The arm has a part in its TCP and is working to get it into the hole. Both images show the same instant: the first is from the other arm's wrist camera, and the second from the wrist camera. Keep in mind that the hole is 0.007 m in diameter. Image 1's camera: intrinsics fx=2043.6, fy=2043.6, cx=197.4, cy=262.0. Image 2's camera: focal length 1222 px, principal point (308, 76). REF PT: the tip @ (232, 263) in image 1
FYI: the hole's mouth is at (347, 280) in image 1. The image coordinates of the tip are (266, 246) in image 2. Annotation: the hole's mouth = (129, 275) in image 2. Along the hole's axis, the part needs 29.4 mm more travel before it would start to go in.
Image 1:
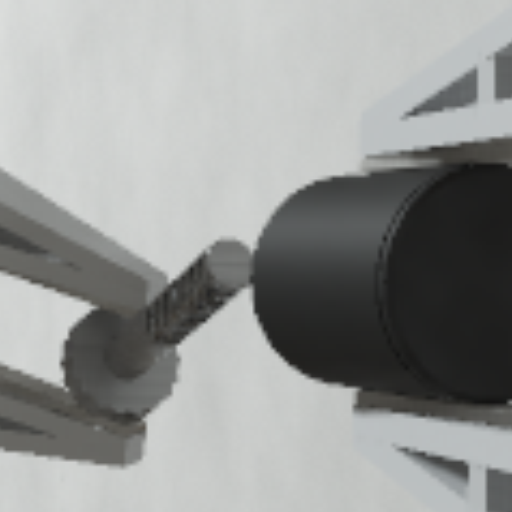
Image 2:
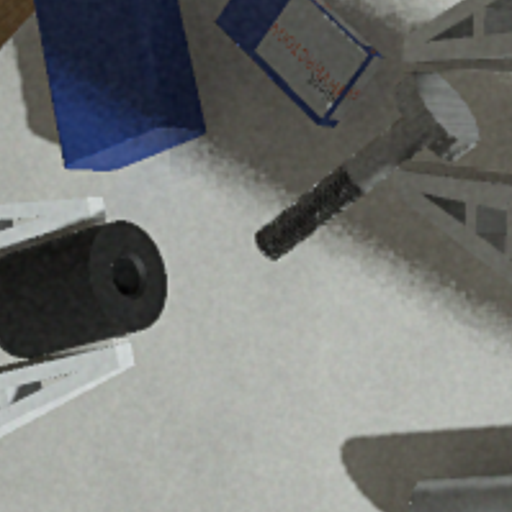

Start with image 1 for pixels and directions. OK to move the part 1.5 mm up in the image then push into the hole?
No. That move goes the wrong way. Swing the part's back end 19 deg up in the image, pivoting on its tip. Shift the part 1.5 mm down in the image. Then push it straight in.
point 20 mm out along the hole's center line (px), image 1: (262, 278)
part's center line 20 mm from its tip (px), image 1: (168, 319)
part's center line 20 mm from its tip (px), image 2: (354, 178)
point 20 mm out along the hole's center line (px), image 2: (218, 249)
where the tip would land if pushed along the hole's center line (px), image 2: (133, 283)
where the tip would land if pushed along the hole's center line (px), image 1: (352, 264)
